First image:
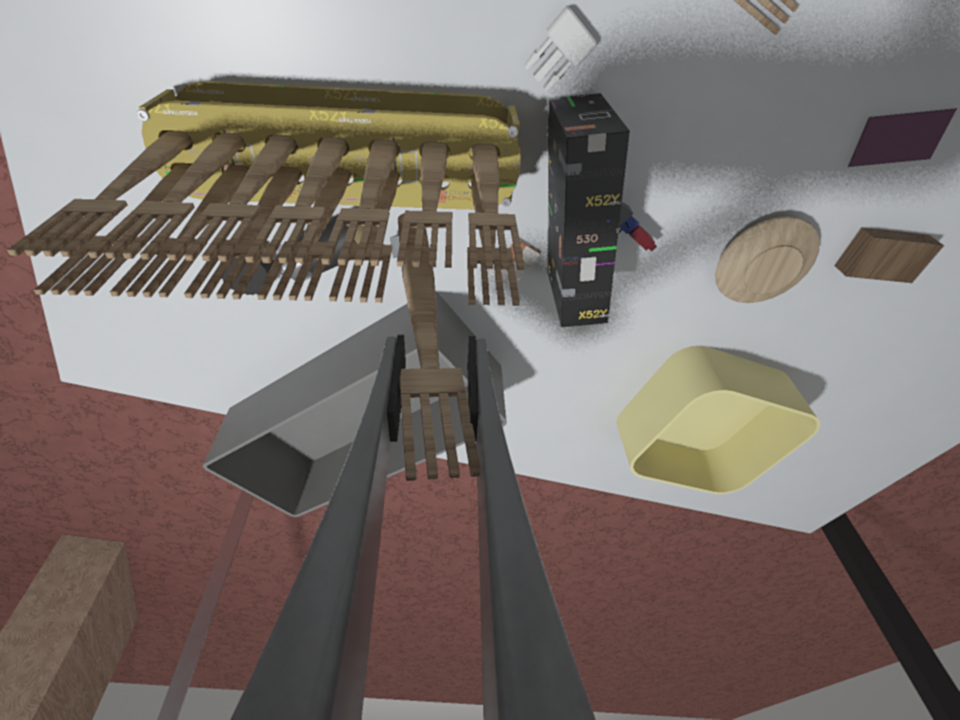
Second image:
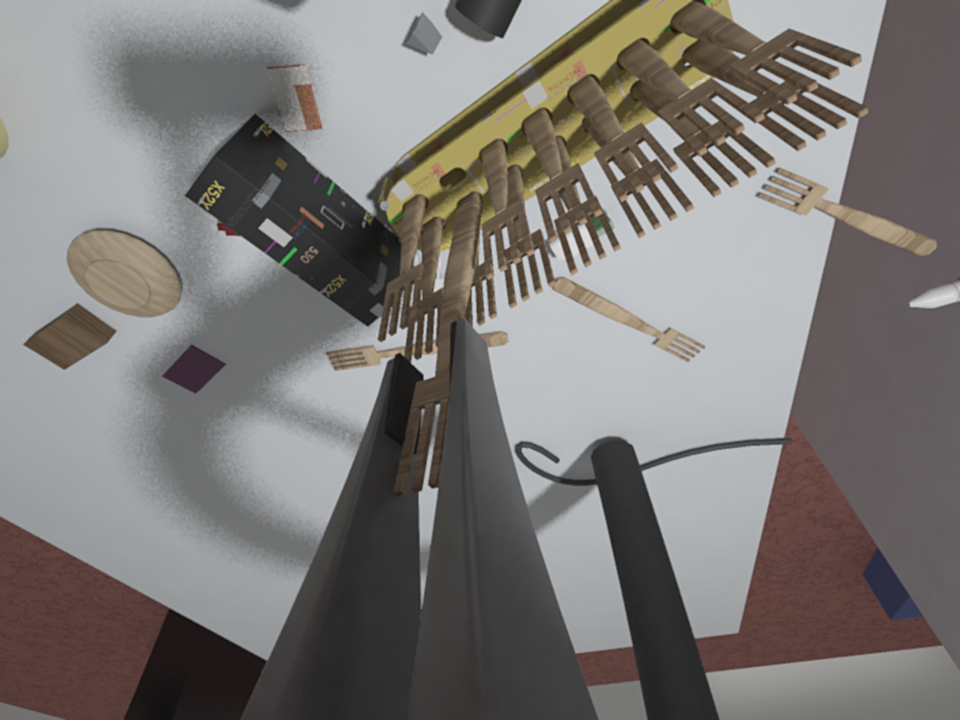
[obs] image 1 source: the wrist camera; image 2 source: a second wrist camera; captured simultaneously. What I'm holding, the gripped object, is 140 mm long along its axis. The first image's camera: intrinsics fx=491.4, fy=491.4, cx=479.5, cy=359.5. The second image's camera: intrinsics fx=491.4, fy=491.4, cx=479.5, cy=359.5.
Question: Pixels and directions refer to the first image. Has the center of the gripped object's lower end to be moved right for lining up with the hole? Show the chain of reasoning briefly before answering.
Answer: Leading end at x=410, y=216, hole at x=435, y=181
Gap along the axis ≈ 39.9 mm
Pushed straight in, it lands at x=416, y=179
Its miss has a component of 19.0 px left
Scale that way ≈ 1.98 px/mm
Offset = 19.0 / 1.98 = 9.6 mm
Answer: Yes

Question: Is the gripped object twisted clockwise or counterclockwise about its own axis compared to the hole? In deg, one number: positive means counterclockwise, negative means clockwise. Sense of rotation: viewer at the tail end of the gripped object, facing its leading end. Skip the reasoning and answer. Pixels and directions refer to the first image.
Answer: -4

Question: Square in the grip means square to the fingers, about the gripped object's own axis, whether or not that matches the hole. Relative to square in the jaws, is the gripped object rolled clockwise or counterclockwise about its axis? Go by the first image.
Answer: Clockwise

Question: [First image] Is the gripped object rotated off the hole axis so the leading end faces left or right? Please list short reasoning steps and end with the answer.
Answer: Leading end at x=410, y=216
50 mm back along its center line: x=418, y=276
If it were straight, that would be at x=401, y=277
The difference has a component of 16.8 px right
At about 2.69 px/mm, that's 16.8 / 2.69 = 6.2 mm
Its tail end leans asin(6.2 / 50) = 7° that way, so its leading end points left
Answer: Left
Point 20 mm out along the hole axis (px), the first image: x=433, y=198
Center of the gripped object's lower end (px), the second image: x=470, y=205
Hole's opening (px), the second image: x=452, y=179
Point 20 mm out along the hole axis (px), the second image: x=452, y=196
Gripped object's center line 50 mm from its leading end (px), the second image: x=459, y=273
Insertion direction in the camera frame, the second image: [-0.03, -0.68, 0.74]
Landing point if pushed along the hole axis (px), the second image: x=468, y=169

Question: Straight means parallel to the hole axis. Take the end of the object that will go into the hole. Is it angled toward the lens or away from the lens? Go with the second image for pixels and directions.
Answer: Toward the lens

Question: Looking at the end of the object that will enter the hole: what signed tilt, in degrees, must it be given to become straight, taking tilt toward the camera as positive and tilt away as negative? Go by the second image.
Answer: -4°
